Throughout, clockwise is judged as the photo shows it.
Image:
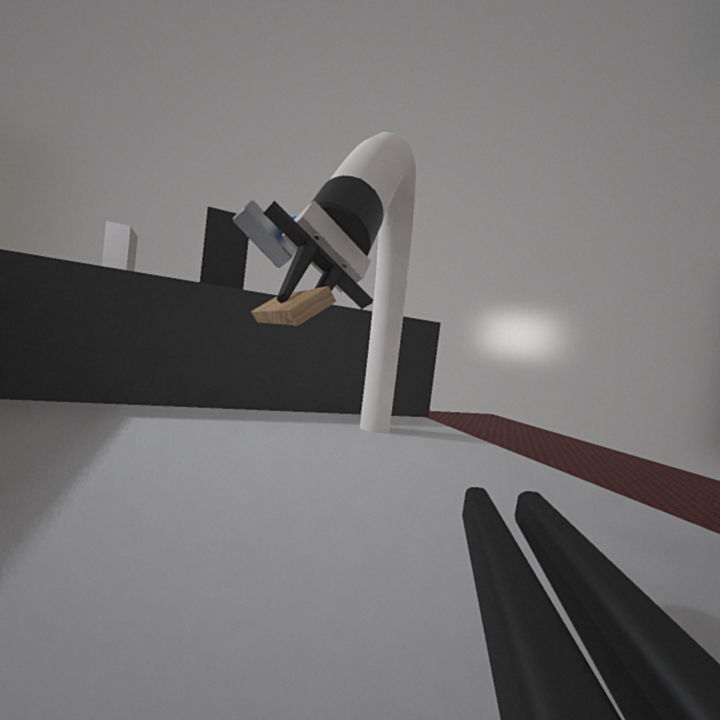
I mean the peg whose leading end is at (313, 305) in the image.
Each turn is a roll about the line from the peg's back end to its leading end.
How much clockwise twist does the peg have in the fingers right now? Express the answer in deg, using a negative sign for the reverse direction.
19.8
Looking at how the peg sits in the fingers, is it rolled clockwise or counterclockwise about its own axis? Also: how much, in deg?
Clockwise, 19.8 deg
